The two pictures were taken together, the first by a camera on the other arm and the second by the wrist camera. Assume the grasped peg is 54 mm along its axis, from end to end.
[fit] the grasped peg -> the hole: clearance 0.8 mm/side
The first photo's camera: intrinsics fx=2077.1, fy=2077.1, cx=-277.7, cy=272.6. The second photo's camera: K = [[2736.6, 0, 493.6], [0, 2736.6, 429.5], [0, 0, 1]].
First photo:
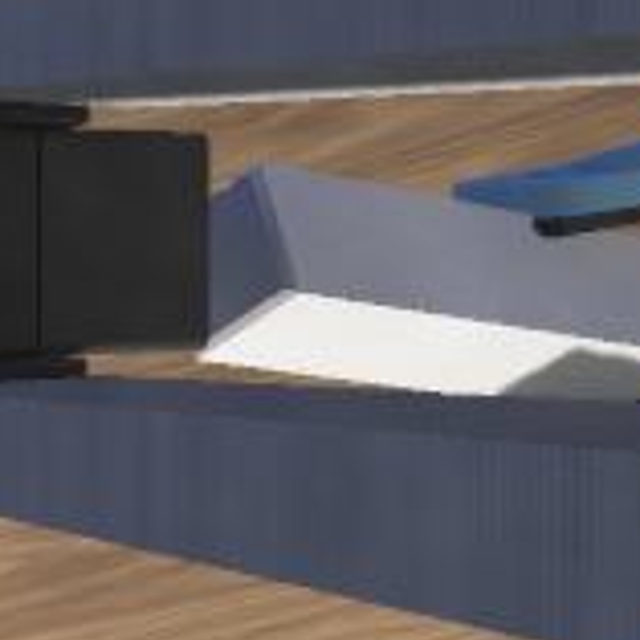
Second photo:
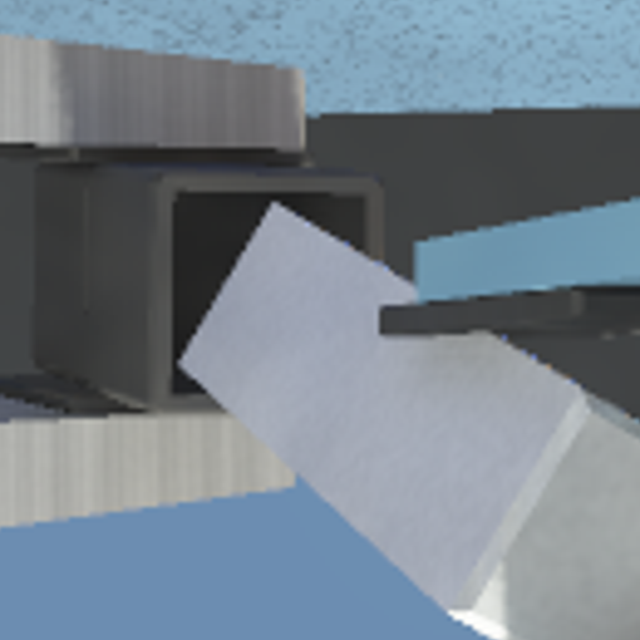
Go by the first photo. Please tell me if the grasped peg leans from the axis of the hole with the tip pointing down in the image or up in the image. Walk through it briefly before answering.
Tip at [222, 260]
30 mm back along its center line: [480, 303]
If it were straight, that would be at [467, 259]
The difference has a component of 43.7 px down in the image
At about 11.53 px/mm, that's 43.7 / 11.53 = 3.8 mm
Its tail end leans asin(3.8 / 30) = 7° that way, so its tip points up in the image
So: Up

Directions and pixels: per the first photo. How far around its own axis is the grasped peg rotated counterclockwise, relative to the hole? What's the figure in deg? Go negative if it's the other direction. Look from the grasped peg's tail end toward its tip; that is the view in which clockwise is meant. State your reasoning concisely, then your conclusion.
Across its tip, its midline runs from [206, 203] to [239, 319]
Matched to the hole, that would run from [228, 195] to [216, 325]
So it's rolled about 28° clockwise
So: -28

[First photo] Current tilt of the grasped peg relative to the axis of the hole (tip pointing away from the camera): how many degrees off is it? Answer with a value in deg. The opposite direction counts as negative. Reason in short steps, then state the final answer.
Tip at [222, 260]
30 mm back along its center line: [480, 303]
If it were straight, that would be at [467, 259]
The difference has a component of 14.4 px toward the camera
At about 9.73 px/mm, that's 14.4 / 9.73 = 1.5 mm
Its tail end leans asin(1.5 / 30) = 3° that way, so its tip points away from the camera
So: 3

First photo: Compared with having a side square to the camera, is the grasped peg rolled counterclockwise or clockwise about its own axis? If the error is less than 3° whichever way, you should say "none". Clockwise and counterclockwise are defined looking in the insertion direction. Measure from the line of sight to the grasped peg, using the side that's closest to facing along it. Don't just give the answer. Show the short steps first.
Across its tip, its midline runs from [206, 203] to [239, 319]
Square to the camera, that would run from [233, 195] to [211, 325]
So it's rolled about 35° clockwise
So: Clockwise

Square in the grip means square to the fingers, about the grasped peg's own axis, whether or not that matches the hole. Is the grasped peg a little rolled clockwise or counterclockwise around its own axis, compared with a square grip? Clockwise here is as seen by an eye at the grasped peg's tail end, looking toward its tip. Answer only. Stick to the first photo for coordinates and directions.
Clockwise

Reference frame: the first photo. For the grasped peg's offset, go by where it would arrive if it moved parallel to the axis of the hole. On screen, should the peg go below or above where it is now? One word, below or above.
above
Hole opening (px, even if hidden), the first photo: [136, 242]
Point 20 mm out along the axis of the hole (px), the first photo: [314, 242]
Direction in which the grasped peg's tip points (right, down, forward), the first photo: [-0.86, -0.12, -0.49]
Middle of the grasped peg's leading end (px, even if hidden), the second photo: [300, 325]
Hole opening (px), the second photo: [269, 293]
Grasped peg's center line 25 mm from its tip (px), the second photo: [423, 416]
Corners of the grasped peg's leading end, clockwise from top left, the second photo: [274, 213], [408, 293], [325, 433], [189, 357]
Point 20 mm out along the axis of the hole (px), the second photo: [375, 315]
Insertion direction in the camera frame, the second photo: [-0.39, -0.11, 0.91]
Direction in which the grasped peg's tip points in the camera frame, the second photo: [-0.34, -0.24, 0.91]
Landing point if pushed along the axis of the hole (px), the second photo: [258, 315]
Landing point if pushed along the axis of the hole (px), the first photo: [143, 260]

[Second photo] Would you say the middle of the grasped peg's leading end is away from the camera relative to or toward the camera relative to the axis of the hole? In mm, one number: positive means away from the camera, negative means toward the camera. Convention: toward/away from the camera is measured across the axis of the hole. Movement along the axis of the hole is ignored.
-0.5
